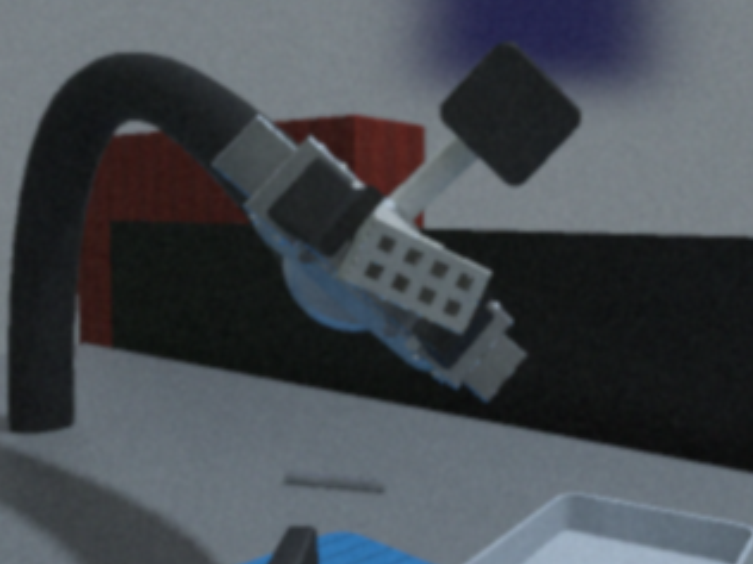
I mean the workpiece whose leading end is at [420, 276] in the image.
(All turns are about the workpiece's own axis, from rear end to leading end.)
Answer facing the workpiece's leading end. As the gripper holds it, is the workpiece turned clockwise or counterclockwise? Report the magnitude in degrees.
counterclockwise, 16°
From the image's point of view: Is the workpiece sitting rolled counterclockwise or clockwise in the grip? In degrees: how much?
counterclockwise, 16°
